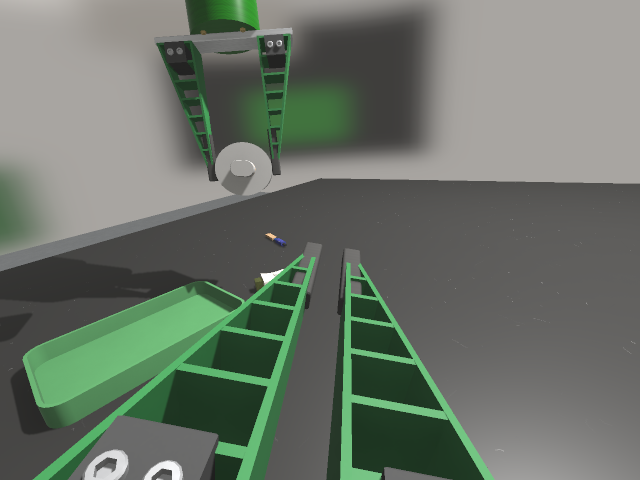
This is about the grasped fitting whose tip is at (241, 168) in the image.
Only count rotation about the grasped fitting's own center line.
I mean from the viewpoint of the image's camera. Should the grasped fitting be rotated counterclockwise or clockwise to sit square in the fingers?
counterclockwise
